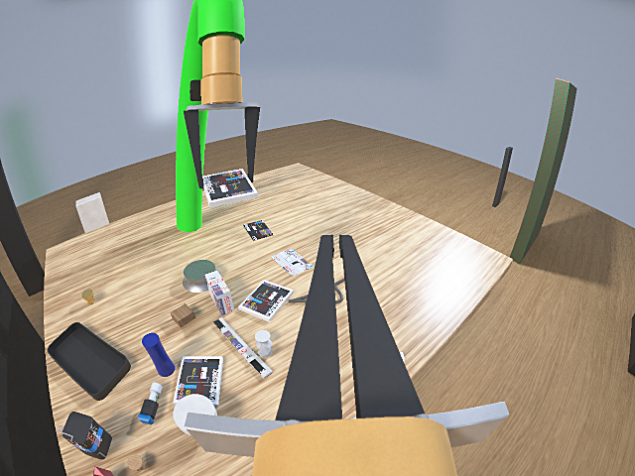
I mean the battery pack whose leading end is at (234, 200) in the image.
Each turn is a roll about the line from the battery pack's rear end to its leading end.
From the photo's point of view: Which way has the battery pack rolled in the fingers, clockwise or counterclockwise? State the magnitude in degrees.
5.1° counterclockwise
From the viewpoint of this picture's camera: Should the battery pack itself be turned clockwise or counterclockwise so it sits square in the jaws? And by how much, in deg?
5.1° clockwise
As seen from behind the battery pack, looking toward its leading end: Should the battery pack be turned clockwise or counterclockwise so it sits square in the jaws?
Counterclockwise
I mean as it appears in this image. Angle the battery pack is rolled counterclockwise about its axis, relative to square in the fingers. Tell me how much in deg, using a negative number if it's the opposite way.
5.1
